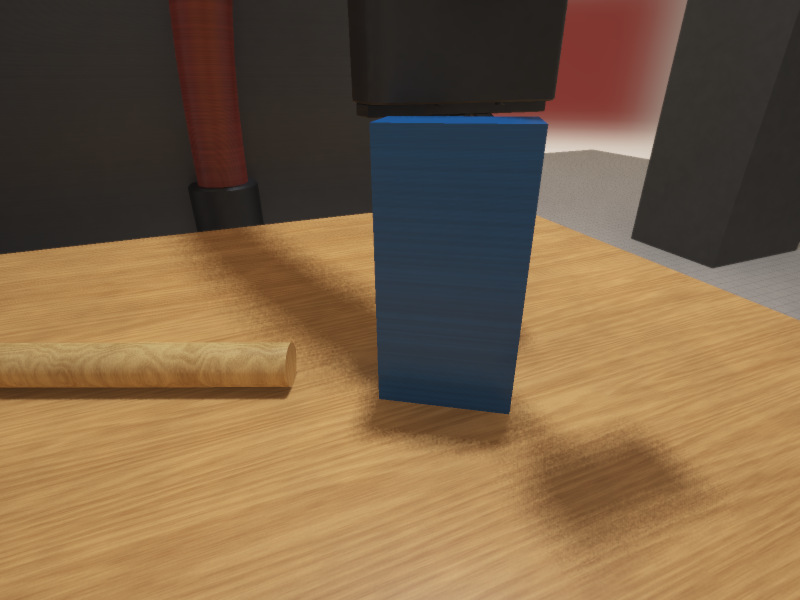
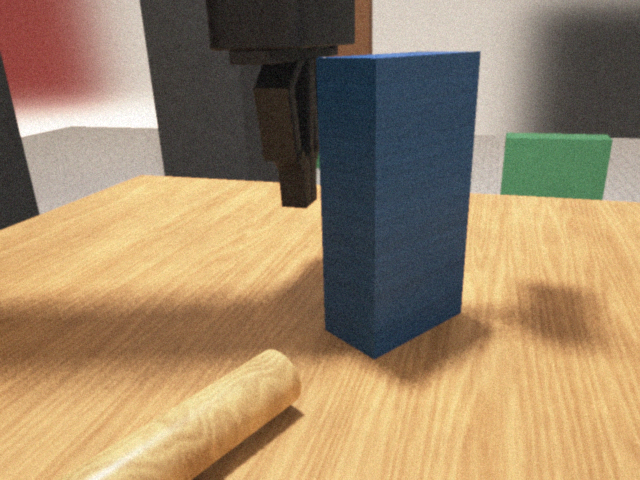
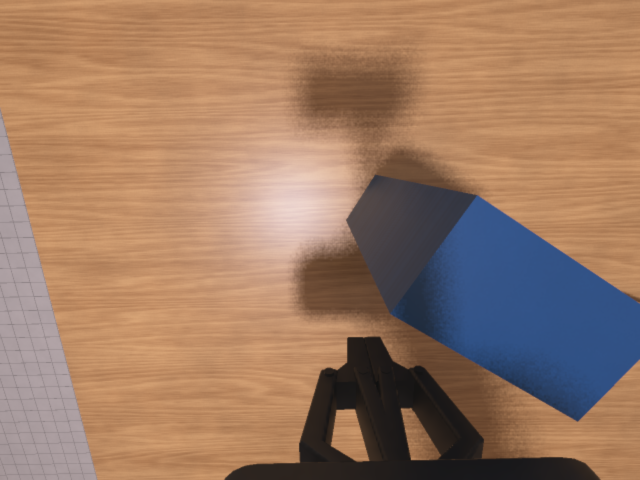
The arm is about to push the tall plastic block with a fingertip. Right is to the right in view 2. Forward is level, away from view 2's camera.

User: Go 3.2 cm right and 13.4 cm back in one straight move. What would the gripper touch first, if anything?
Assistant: The tall plastic block
